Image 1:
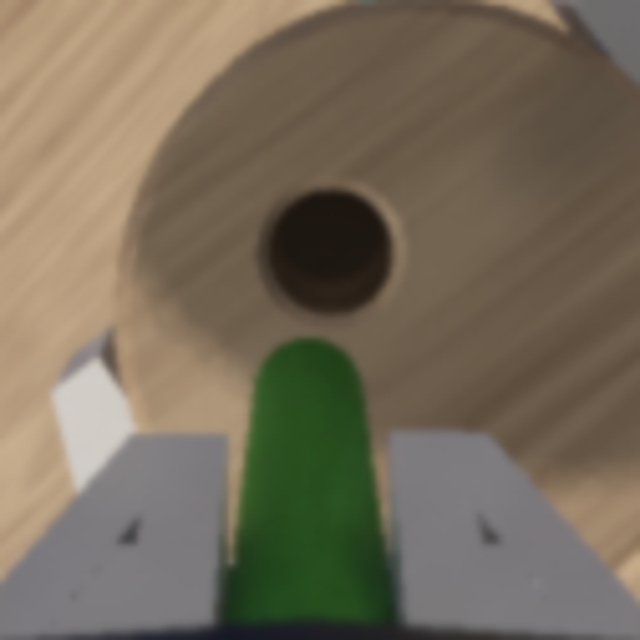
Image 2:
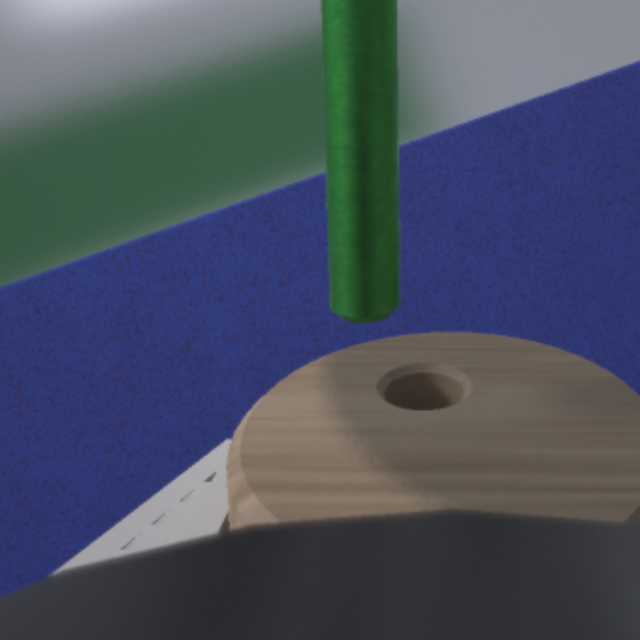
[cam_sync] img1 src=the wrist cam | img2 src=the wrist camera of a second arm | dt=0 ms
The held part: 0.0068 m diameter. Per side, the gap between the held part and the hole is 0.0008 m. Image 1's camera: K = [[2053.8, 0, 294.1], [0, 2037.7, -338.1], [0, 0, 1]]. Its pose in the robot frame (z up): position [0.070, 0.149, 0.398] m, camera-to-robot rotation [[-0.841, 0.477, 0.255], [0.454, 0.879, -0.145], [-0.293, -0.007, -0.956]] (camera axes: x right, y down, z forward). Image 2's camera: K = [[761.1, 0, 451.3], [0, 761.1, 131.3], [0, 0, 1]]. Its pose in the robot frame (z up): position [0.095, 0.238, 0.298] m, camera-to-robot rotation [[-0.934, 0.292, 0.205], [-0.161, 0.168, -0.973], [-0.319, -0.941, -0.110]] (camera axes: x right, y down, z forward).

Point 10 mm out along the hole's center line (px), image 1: x=333, y=273
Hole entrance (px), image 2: x=424, y=385
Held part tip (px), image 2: x=365, y=313
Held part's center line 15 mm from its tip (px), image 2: x=362, y=162
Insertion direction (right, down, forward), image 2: [0.00, 0.99, 0.17]
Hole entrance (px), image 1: x=331, y=253
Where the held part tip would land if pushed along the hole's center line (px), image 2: x=367, y=409
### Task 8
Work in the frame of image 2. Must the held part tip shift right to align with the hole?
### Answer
Yes
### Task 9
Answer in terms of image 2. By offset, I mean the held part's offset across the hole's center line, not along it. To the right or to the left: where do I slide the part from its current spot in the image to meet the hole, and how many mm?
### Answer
To the right, 5.8 mm
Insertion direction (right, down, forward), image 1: [0.01, 0.16, 0.99]
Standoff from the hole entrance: 10.0 mm
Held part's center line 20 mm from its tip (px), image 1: x=308, y=464
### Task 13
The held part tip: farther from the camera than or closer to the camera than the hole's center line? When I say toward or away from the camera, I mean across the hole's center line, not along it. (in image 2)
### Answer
Closer
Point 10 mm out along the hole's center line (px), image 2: x=423, y=295
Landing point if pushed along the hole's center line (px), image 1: x=308, y=362
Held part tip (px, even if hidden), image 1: x=308, y=390
